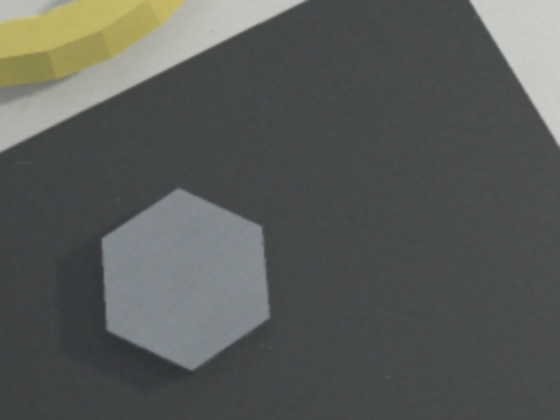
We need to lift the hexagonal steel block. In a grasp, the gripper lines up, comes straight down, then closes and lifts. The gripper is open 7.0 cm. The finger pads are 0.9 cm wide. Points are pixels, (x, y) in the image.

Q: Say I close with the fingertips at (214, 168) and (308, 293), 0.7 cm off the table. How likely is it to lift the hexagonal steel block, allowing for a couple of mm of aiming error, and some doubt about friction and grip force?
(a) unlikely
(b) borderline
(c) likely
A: a
